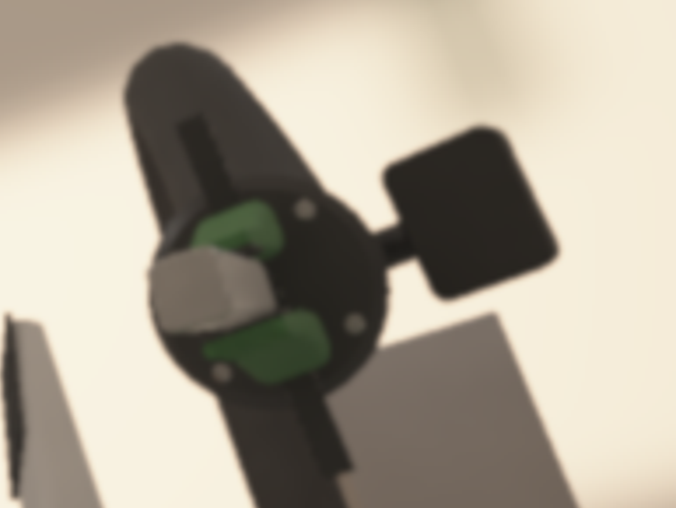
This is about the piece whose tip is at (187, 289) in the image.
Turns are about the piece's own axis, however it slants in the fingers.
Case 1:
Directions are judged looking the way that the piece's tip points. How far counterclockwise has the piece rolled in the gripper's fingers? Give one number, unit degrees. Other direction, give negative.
4

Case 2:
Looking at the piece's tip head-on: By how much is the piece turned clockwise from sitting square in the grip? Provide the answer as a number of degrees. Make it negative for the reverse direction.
4

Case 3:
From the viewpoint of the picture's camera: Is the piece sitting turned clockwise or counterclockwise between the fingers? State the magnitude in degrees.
4° clockwise
